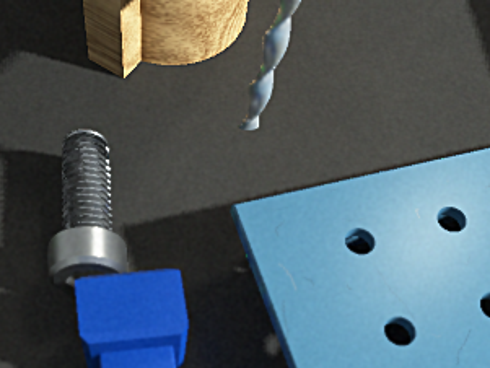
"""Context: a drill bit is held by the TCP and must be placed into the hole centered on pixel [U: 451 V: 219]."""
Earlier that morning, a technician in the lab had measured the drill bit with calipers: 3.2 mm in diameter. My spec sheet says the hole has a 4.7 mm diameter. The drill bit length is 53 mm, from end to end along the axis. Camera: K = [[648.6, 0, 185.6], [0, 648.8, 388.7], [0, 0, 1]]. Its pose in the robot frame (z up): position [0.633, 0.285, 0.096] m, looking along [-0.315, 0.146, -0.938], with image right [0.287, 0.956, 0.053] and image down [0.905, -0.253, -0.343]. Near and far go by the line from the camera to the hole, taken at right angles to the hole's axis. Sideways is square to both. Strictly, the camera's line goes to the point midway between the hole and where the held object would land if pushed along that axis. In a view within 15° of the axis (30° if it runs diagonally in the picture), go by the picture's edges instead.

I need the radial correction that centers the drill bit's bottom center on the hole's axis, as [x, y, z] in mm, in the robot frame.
[18.6, 28.4, 0.0]

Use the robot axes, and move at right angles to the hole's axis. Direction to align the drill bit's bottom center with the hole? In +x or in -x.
+x

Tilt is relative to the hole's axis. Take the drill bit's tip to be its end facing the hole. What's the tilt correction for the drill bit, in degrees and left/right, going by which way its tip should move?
4° right

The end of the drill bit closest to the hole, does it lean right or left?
It leans left.

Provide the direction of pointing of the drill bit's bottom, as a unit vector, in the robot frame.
[-0.03, -0.07, -1.00]

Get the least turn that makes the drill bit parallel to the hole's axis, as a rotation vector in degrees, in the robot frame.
[4, -2, 0]

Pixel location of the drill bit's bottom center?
[248, 126]

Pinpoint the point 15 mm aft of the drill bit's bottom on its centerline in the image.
[275, 41]

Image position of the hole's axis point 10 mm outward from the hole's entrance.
[482, 177]

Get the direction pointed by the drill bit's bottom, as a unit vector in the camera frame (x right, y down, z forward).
[-0.13, 0.33, 0.93]

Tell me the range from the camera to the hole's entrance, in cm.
11.2 cm

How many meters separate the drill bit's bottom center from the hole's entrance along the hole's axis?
0.008 m

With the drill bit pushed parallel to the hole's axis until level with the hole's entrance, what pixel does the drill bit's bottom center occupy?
[241, 161]

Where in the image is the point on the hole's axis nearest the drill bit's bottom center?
[474, 188]

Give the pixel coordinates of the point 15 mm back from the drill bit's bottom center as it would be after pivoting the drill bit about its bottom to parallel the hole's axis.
[265, 39]
